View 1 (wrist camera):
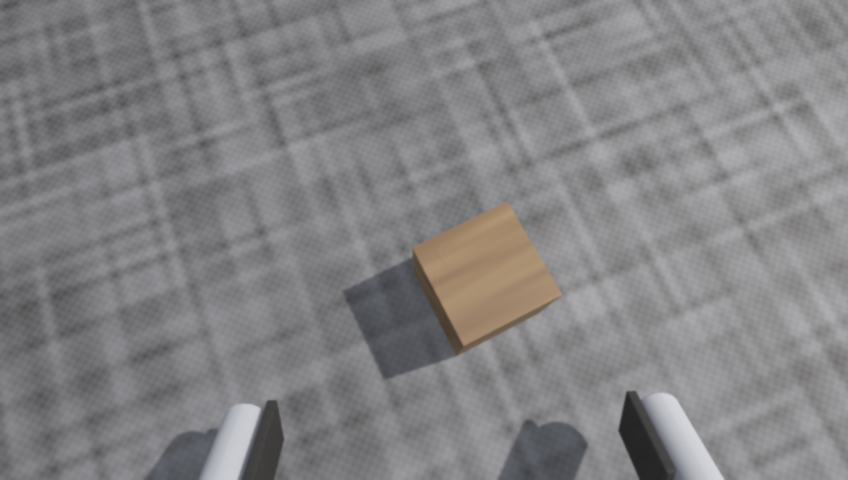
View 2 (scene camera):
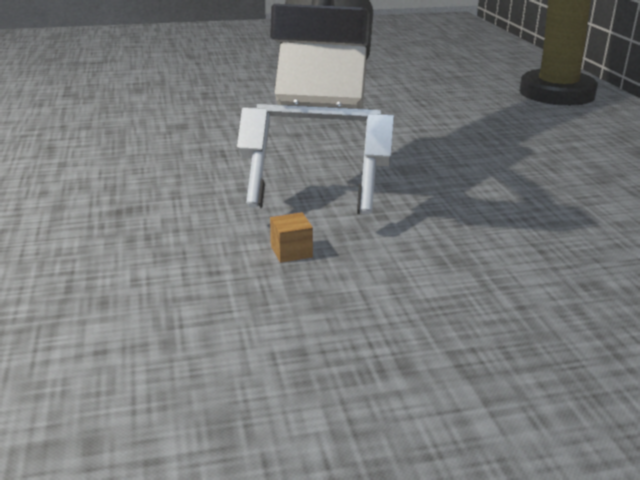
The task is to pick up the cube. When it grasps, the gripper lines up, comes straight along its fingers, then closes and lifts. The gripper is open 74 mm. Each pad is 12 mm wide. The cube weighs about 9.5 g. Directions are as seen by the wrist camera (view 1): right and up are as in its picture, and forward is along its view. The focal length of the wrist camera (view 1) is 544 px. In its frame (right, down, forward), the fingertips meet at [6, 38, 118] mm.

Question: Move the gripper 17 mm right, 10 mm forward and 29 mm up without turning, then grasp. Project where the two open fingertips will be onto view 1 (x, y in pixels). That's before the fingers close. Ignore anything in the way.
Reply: [365, 280] and [679, 273]

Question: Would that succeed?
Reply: Yes.

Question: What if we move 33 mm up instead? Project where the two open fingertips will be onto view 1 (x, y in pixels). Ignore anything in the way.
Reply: [281, 266] and [621, 258]

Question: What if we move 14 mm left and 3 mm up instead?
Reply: [215, 404] and [555, 395]

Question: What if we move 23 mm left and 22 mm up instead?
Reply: [173, 317] and [514, 309]
